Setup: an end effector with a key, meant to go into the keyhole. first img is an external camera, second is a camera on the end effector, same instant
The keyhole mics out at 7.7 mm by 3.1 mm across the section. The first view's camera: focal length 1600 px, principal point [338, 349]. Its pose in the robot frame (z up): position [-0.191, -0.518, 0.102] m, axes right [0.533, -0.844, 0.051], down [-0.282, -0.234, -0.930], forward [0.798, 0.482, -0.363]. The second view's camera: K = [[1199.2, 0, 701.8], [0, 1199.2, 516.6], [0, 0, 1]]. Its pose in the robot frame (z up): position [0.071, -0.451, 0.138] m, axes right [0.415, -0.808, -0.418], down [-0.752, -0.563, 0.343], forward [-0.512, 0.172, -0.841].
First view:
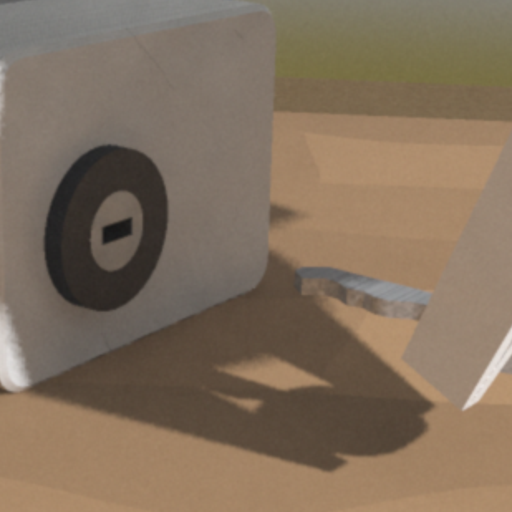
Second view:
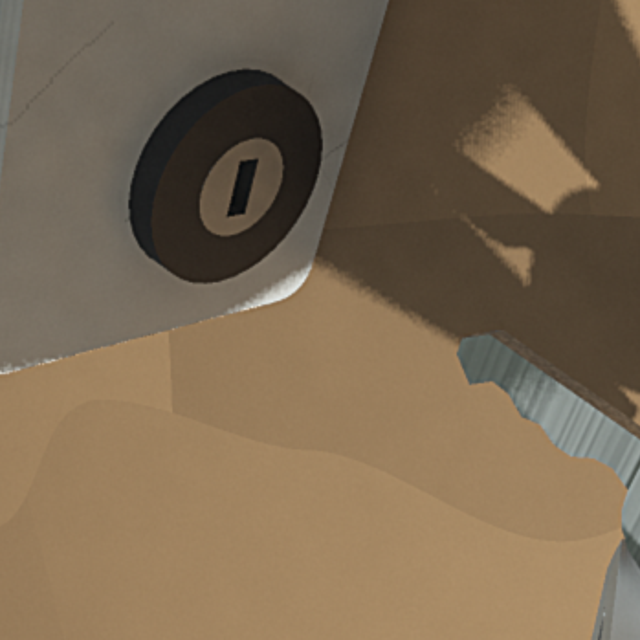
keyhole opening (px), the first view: [117, 230]
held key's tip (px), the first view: [298, 276]
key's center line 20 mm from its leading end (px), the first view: [411, 305]
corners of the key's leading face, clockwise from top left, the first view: [295, 269], [302, 266], [302, 283], [294, 286]
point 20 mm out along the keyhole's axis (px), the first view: [216, 256]
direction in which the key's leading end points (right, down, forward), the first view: [-0.84, -0.24, 0.49]
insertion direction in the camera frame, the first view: [-0.84, -0.23, 0.48]
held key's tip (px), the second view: [465, 343]
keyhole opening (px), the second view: [242, 187]
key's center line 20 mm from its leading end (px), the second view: [600, 438]
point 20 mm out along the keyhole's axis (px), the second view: [366, 273]
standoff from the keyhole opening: 36 mm
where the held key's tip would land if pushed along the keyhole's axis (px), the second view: [241, 187]
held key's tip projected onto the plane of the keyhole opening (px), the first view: [117, 230]
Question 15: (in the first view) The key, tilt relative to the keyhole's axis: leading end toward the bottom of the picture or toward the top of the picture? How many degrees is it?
0 deg
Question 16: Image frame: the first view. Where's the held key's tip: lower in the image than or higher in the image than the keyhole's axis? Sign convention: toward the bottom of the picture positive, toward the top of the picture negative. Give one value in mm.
0
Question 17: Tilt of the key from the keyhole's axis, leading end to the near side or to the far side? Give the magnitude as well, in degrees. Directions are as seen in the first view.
0 deg
